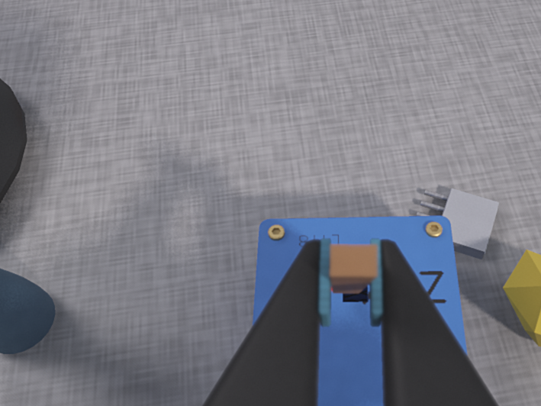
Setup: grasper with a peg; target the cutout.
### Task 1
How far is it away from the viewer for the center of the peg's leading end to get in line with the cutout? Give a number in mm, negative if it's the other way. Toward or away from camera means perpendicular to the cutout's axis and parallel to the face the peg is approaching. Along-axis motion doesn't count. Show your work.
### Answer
Tip at (346, 284), cutout at (355, 293)
Gap along the axis ≈ 7.0 mm
Pushed straight in, it lands at (346, 294)
Its miss has a component of 0.7 px toward the viewer
Scale that way ≈ 3.28 px/mm
Offset = 0.7 / 3.28 = 0.2 mm
Final answer: 0.2
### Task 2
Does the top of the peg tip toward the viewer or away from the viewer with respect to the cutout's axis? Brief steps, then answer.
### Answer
If it were straight, the peg would be seen about 24° from end-on
It's seen about 3° from end-on
Its top leans 24 - 3 = 21° toward the viewer, so its tip points away from the viewer
Final answer: toward
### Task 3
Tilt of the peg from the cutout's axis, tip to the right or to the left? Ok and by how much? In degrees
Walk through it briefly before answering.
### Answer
Tip at (346, 284)
50 mm back along its center line: (350, 271)
If it were straight, that would be at (344, 183)
The difference has a component of 6.3 px to the right
At about 5.16 px/mm, that's 6.3 / 5.16 = 1.2 mm
Its top leans asin(1.2 / 50) = 1° that way, so its tip points to the left
Final answer: 1° left
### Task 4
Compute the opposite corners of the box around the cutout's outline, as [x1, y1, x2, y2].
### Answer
[342, 285, 368, 302]
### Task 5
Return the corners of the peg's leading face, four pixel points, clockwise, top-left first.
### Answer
(333, 275), (358, 275), (358, 293), (332, 293)
